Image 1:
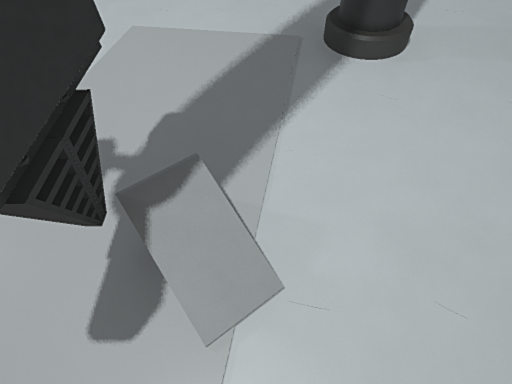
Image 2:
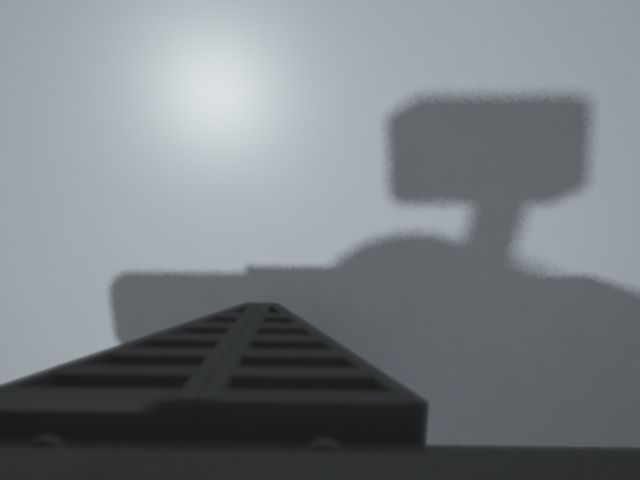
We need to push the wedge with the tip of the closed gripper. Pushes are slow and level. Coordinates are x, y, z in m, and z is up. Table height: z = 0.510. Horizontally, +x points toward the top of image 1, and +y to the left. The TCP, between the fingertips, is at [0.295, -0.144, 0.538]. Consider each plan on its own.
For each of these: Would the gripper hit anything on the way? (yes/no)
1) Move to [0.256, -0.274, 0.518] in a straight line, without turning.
yes
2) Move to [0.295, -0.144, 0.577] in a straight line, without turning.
no
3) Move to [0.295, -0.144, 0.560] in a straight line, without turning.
no
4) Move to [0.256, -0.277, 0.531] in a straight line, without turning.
yes
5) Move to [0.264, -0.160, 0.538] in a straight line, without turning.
no
